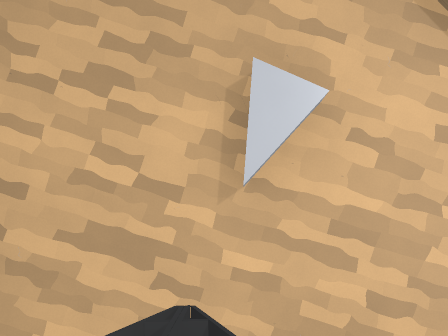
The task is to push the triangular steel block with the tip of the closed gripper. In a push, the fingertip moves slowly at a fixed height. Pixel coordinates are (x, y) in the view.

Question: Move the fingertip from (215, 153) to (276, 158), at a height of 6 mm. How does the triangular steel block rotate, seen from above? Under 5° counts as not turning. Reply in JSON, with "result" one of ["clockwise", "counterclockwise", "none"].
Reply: {"result": "counterclockwise"}
